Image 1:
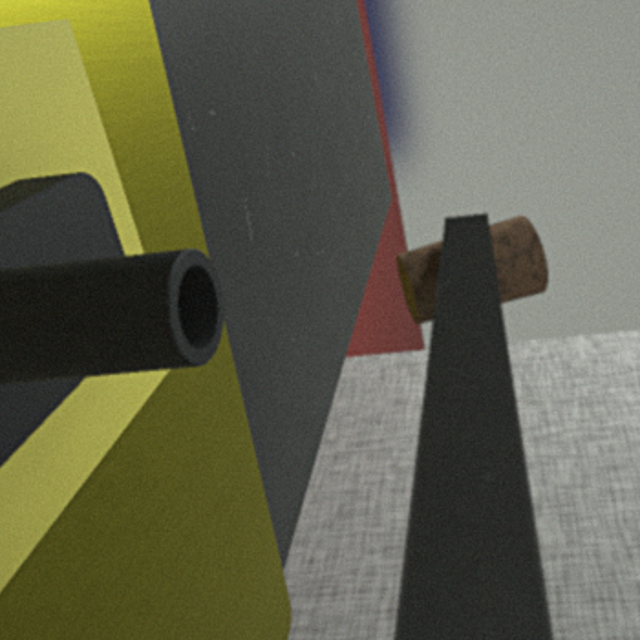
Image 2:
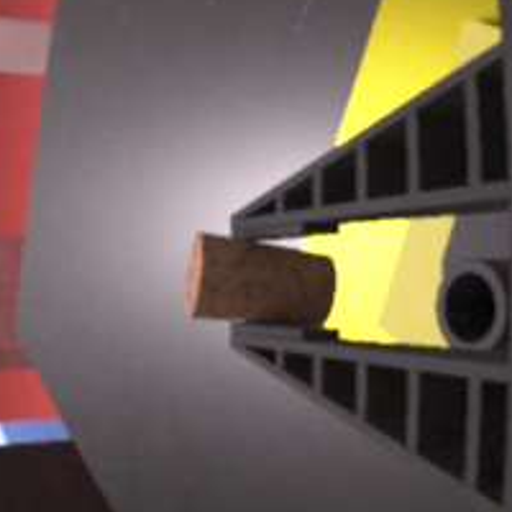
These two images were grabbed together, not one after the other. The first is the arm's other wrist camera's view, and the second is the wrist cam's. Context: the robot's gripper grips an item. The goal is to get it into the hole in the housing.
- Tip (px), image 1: (407, 289)
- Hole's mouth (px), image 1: (199, 306)
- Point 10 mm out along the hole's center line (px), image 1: (243, 302)
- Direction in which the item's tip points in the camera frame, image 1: [-0.94, 0.25, -0.23]
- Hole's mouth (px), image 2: (469, 307)
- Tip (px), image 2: (325, 290)
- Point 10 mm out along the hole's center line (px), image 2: (442, 308)
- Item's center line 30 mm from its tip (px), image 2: (193, 274)
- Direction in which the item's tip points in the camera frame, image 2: [0.98, 0.11, 0.17]
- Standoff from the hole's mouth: 45.1 mm
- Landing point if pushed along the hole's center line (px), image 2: (461, 289)
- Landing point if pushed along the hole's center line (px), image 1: (210, 309)

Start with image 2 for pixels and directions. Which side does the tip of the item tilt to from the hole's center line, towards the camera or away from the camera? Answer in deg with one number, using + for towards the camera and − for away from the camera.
18.2

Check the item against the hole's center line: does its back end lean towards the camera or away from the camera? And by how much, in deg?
Away, 18.2°

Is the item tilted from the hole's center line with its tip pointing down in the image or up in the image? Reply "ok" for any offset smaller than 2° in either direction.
Down

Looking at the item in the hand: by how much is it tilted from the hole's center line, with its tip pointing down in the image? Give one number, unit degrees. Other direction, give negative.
7.1

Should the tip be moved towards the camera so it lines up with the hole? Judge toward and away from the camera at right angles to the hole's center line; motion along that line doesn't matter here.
Yes
